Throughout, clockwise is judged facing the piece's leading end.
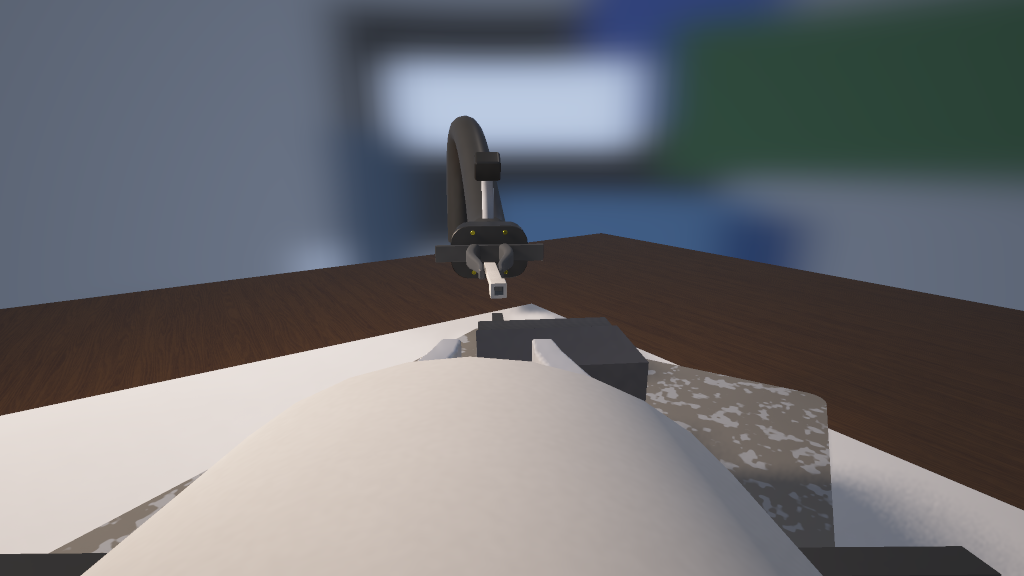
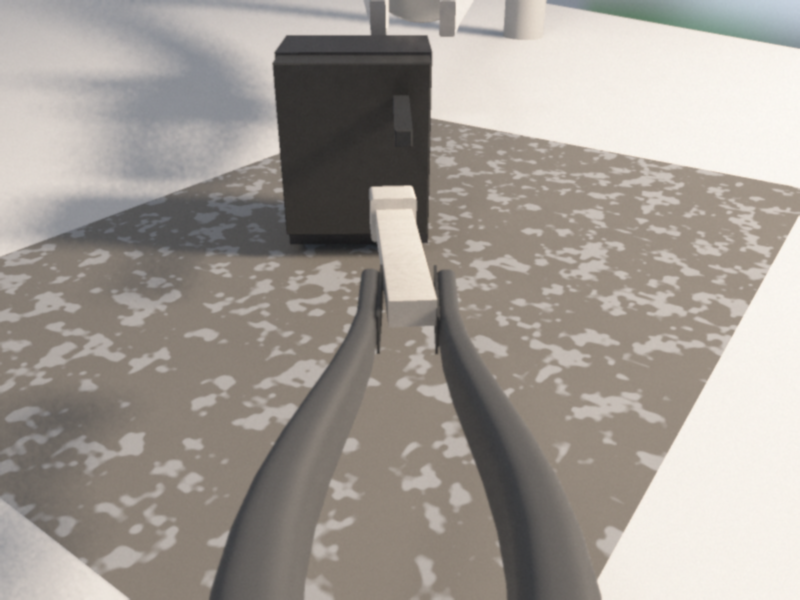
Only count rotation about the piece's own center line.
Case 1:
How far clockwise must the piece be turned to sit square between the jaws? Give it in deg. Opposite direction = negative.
0

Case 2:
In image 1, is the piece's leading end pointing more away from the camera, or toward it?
toward
